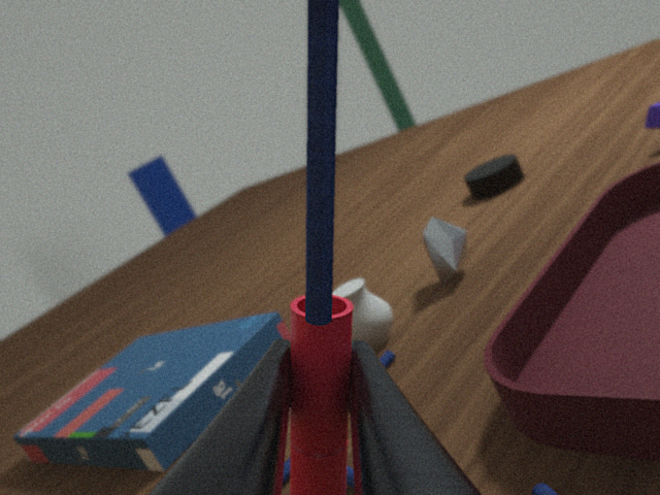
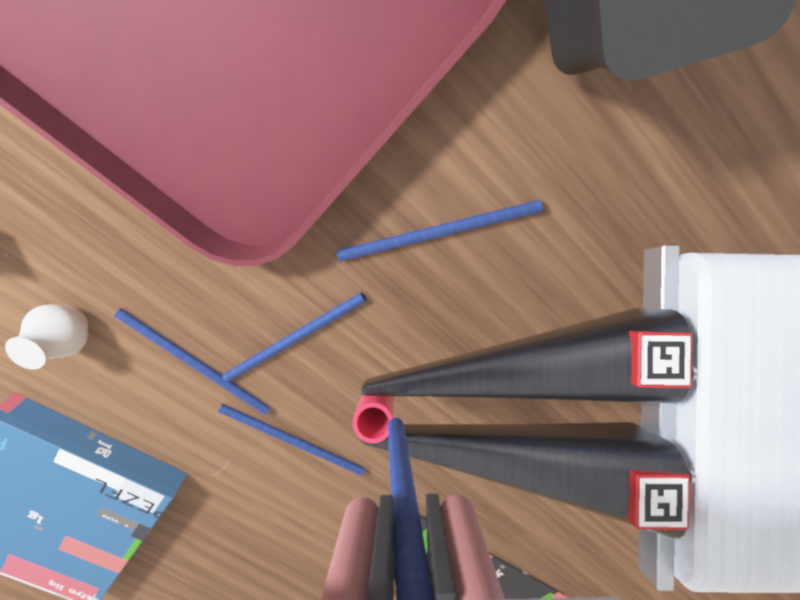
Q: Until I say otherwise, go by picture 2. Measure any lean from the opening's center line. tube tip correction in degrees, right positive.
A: 2.1
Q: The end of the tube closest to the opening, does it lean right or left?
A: It leans left.
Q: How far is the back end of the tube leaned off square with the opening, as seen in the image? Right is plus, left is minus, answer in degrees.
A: 2.1°
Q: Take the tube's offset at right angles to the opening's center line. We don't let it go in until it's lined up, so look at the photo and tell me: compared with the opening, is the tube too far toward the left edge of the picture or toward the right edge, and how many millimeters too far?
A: Toward the right edge, 7.4 mm
